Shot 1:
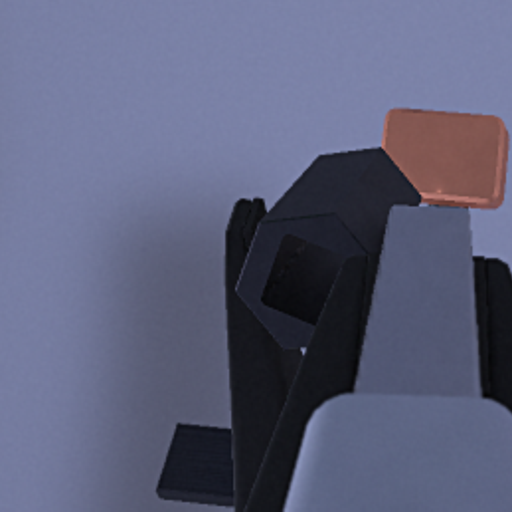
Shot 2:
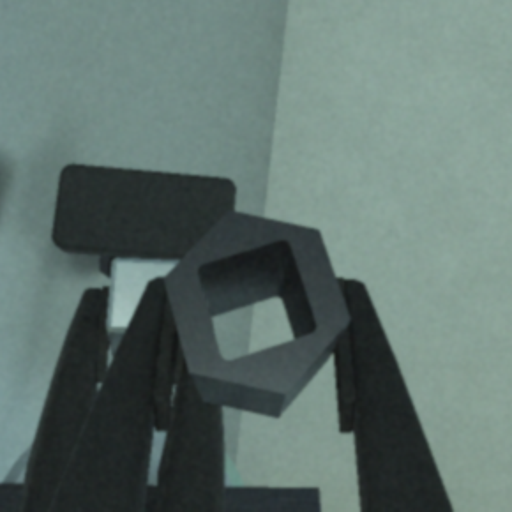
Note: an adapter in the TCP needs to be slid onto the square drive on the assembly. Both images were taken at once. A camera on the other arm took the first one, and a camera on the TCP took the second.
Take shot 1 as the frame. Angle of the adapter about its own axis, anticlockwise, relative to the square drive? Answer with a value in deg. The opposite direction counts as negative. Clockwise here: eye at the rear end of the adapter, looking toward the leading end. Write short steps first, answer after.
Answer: Across its leading end, its midline runs from [246, 257] to [372, 309]
Matched to the square drive, that would run from [242, 277] to [376, 288]
So it's rolled about 19° anticlockwise
Answer: 19
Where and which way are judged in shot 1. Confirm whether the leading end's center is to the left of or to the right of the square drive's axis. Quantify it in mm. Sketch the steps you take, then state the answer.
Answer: Leading end at [309, 283], square drive at [428, 243]
Gap along the axis ≈ 1.7 mm
Pushed straight on, it lands at [307, 286]
Its miss has a component of 108.7 px to the left
Scale that way ≈ 6.27 px/mm
Offset = 108.7 / 6.27 = 17.3 mm
Answer: 17.3 mm left
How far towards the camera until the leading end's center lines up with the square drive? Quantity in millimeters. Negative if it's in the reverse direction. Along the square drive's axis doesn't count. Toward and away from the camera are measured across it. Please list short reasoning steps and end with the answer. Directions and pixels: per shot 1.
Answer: Leading end at [309, 283], square drive at [428, 243]
Gap along the axis ≈ 1.7 mm
Pushed straight on, it lands at [307, 286]
Its miss has a component of 67.8 px further from the camera
Scale that way ≈ 6.06 px/mm
Offset = 67.8 / 6.06 = 11.2 mm
Answer: 11.2
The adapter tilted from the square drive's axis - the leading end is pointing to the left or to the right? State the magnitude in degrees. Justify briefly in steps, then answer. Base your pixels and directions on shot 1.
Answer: Leading end at [309, 283]
30 mm back along its center line: [349, 220]
If it were straight, that would be at [330, 225]
The difference has a component of 17.9 px to the right
At about 5.27 px/mm, that's 17.9 / 5.27 = 3.4 mm
Its rear end leans asin(3.4 / 30) = 7° that way, so its leading end points to the left
Answer: 7° left
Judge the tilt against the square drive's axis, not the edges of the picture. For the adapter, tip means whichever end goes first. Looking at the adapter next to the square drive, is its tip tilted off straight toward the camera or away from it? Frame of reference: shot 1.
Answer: Its tip is tilted off away from the camera.
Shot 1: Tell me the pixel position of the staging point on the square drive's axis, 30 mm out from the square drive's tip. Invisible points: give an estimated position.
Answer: [431, 191]
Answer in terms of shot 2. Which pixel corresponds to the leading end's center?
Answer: [255, 343]
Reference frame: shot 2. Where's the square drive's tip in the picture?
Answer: [146, 295]
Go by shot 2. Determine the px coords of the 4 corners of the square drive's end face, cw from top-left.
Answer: [116, 261], [180, 264], [176, 328], [111, 326]
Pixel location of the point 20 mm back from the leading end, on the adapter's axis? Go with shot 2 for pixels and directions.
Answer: [256, 323]
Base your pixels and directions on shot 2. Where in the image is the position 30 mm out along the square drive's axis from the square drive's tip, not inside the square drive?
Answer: [149, 262]
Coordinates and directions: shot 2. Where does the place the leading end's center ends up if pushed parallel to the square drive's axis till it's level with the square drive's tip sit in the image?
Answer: [254, 344]
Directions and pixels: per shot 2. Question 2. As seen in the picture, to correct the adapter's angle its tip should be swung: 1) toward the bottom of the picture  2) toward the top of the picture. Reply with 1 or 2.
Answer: 2
